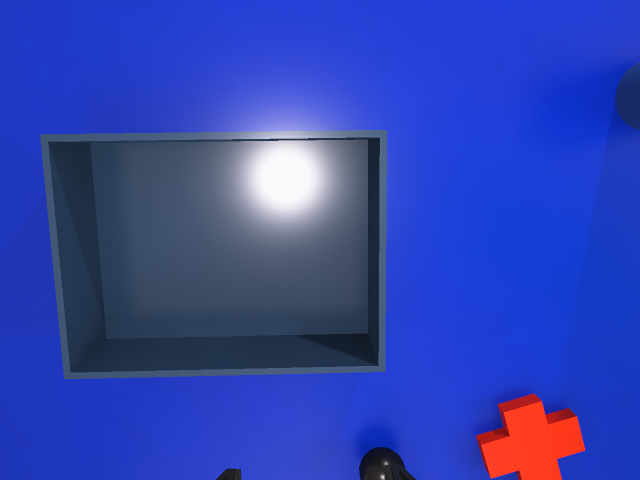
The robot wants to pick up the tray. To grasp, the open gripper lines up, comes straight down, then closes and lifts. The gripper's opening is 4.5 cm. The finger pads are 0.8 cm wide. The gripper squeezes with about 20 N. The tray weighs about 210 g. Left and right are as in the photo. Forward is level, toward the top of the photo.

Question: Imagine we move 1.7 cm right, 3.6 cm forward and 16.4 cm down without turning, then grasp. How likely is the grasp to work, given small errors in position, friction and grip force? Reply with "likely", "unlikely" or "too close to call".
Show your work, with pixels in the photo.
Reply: Open fingertips: [300, 261] and [374, 259]
Their height above the table: 4.3 cm
Way in: a finger hits the tray at [380, 259].
Answer: unlikely

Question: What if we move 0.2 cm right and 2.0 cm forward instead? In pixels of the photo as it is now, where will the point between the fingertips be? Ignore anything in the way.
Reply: [321, 417]

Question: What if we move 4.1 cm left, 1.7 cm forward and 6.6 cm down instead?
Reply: [216, 350]

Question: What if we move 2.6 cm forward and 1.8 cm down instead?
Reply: [312, 374]

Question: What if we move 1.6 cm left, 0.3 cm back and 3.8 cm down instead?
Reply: [270, 424]

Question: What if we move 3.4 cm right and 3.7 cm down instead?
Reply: [400, 418]

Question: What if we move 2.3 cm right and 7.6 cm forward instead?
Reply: [392, 239]

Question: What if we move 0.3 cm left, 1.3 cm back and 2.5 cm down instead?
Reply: [303, 468]
